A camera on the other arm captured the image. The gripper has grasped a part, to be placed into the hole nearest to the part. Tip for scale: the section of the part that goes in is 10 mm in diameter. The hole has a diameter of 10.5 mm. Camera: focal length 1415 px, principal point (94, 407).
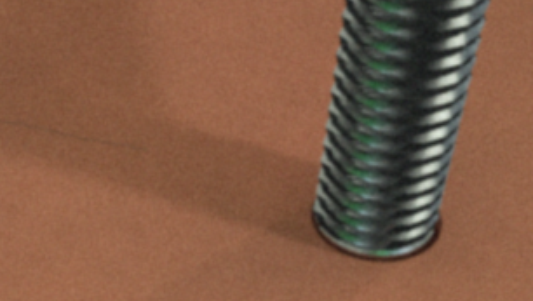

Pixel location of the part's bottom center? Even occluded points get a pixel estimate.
(374, 219)

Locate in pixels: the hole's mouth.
(376, 217)

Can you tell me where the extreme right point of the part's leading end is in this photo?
(434, 229)

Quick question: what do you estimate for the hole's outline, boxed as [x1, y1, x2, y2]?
[311, 175, 442, 262]

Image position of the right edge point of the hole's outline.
(442, 227)

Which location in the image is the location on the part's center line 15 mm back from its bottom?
(404, 63)

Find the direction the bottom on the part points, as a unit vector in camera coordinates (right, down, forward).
[0.00, 0.65, 0.76]

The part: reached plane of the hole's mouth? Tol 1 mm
yes

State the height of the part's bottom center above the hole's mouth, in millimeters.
0.2 mm

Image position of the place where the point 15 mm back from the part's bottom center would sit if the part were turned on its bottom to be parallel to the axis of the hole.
(400, 63)

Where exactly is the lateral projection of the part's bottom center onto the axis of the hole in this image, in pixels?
(376, 215)

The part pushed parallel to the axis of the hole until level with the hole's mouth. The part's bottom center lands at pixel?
(373, 221)

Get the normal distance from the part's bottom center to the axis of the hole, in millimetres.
0.6 mm

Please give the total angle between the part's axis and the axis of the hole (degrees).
1 degree
